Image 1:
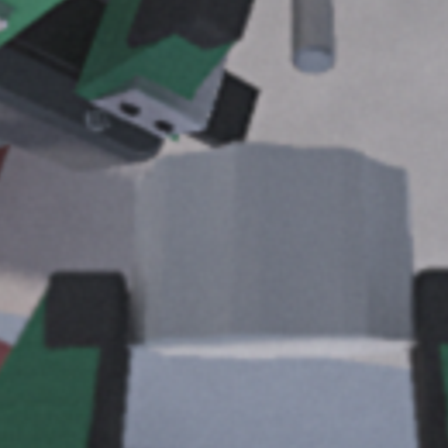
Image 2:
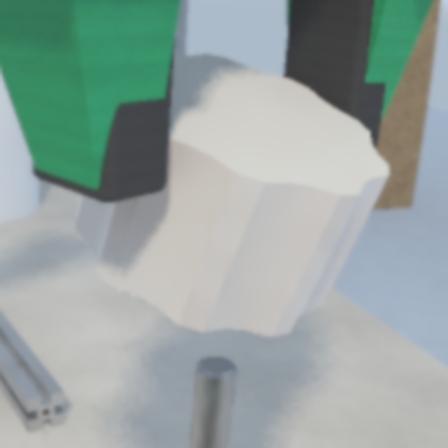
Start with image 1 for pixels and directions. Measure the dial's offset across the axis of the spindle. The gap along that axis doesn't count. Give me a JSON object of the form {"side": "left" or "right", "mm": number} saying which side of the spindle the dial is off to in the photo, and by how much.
{"side": "left", "mm": 5.8}
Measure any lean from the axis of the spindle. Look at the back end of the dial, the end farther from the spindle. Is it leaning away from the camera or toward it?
Away
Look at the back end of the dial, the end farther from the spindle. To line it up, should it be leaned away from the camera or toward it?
Toward it
